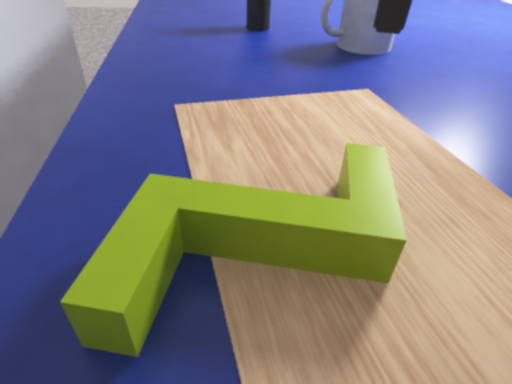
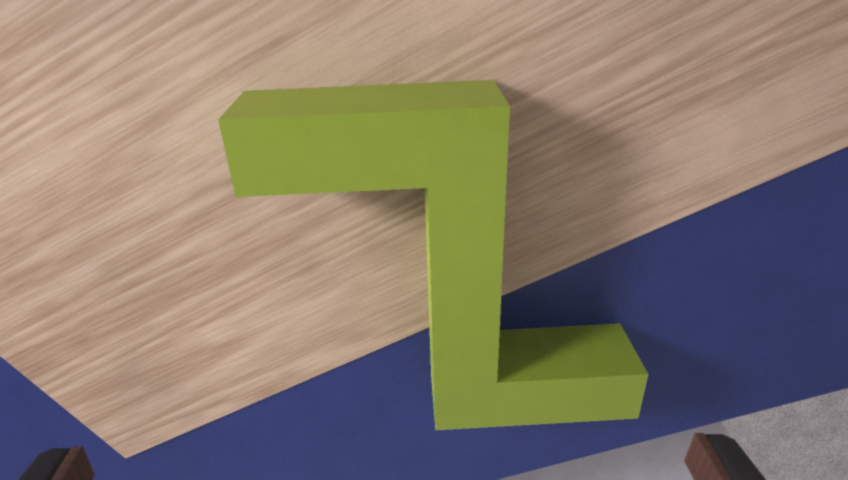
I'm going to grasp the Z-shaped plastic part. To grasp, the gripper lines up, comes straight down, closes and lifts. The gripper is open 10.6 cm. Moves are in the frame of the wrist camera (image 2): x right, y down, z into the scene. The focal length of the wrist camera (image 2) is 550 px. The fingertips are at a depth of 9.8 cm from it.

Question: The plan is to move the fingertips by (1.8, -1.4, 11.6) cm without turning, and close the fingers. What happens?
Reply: It's held firmly, and lifts cleanly.

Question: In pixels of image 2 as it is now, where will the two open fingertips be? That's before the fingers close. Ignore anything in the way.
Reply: (320, 302) and (591, 299)
